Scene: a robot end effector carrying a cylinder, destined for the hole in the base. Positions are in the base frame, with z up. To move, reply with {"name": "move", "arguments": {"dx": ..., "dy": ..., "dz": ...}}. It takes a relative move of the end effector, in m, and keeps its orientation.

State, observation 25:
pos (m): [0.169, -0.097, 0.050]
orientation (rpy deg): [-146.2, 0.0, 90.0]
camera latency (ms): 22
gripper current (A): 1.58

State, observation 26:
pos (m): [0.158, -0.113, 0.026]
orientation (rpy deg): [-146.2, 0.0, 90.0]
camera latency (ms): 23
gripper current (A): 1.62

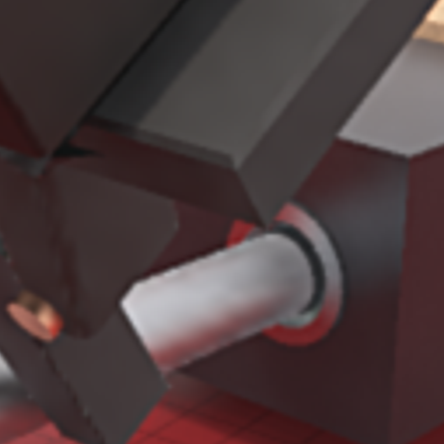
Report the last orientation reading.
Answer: [-146.2, 0.0, 90.0]
